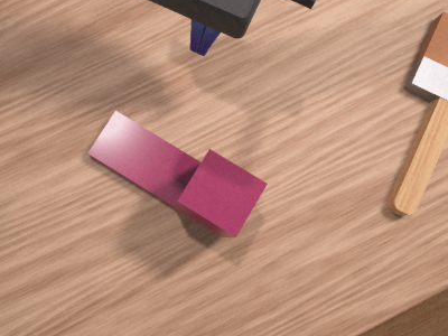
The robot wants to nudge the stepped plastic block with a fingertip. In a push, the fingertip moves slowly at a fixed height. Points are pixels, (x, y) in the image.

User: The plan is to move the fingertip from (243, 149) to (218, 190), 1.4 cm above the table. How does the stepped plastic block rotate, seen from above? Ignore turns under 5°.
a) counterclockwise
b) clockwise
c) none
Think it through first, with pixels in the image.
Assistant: In the image, it goes mostly down.
The center of mass is at (199, 188).
The push's line passes right of the center of mass.
Pushing down, right of the center of mass, turns it clockwise.
Answer: b
